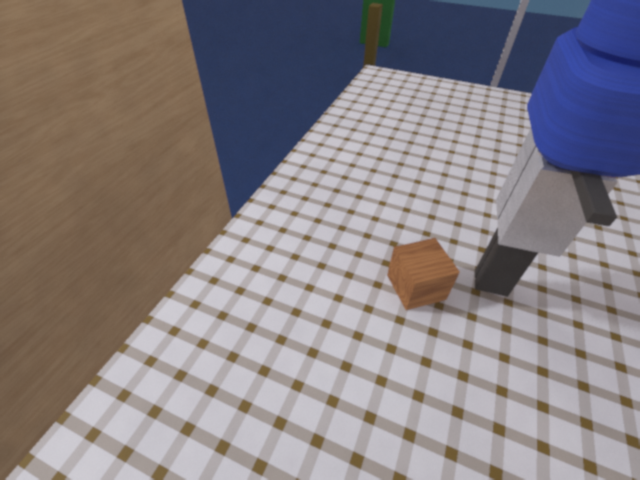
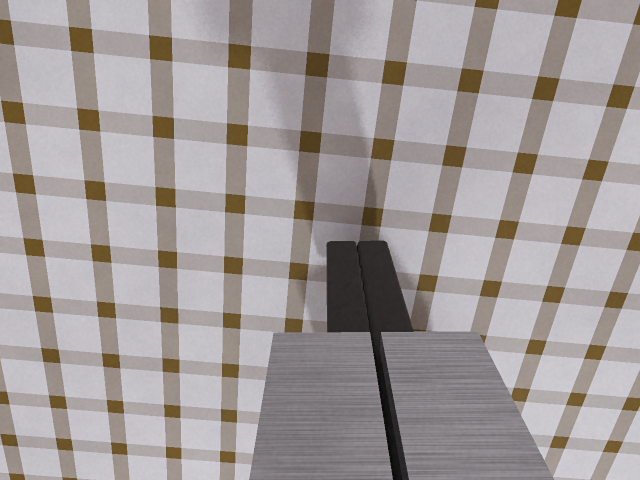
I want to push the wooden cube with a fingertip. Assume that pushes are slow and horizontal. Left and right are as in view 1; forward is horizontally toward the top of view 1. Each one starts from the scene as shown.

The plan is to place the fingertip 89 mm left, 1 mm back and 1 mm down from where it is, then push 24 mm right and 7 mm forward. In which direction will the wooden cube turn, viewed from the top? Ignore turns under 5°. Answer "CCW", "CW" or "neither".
CW

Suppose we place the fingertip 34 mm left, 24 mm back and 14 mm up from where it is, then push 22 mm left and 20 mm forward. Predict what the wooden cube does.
It slides, and turns clockwise by about 35° (seen from above).

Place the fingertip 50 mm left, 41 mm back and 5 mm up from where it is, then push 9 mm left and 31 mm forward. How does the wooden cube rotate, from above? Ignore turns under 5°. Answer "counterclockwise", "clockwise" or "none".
clockwise

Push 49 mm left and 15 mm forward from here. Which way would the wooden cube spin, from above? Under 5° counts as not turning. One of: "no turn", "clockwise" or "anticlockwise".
anticlockwise

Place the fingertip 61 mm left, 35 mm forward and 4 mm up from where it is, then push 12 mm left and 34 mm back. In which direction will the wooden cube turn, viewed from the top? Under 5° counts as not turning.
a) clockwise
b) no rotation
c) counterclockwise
c
